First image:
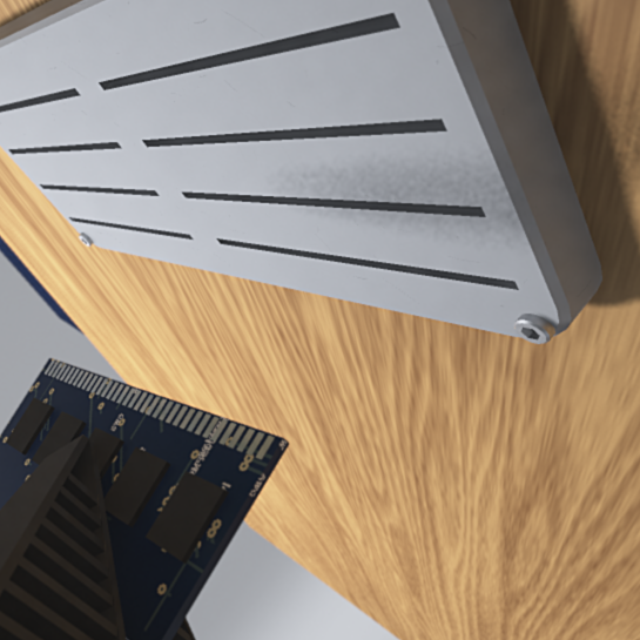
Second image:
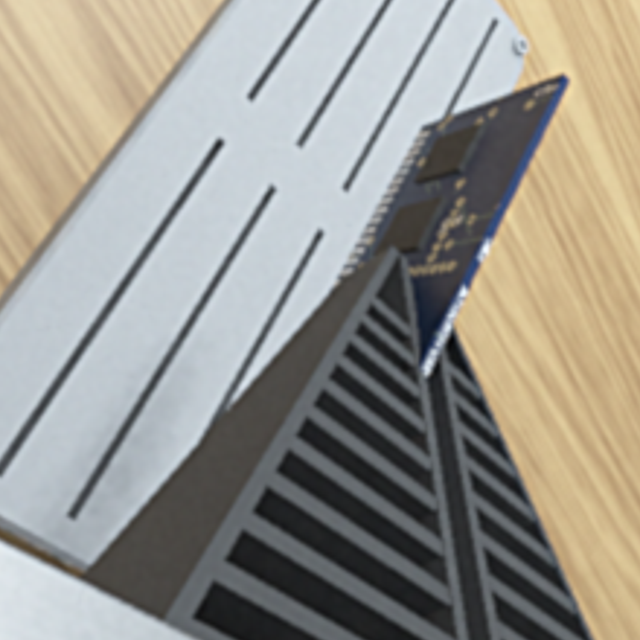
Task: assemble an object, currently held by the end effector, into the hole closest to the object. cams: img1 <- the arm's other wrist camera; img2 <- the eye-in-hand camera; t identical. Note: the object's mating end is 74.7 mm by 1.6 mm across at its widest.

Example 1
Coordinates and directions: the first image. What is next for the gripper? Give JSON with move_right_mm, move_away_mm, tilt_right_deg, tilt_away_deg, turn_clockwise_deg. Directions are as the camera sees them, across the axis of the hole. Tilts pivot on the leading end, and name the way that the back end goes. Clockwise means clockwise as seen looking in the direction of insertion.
{"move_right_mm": -0.2, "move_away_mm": -1.7, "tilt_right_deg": -8, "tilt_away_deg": 1, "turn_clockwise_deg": 1}
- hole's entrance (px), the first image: (295, 201)
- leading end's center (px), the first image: (140, 389)
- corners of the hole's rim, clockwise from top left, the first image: (183, 191), (473, 206), (478, 216), (188, 198)
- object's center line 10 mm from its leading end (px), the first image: (111, 436)
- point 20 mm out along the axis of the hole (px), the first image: (226, 284)
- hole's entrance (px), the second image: (183, 334)
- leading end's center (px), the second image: (323, 311)
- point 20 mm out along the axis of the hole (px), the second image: (239, 329)
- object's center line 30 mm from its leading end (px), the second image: (437, 299)
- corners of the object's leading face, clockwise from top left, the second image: (417, 132), (424, 138), (206, 530), (197, 525)
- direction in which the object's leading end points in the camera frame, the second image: [-0.56, 0.12, 0.82]
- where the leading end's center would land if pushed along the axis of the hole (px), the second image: (182, 325)
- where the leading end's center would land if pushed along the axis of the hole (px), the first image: (293, 205)
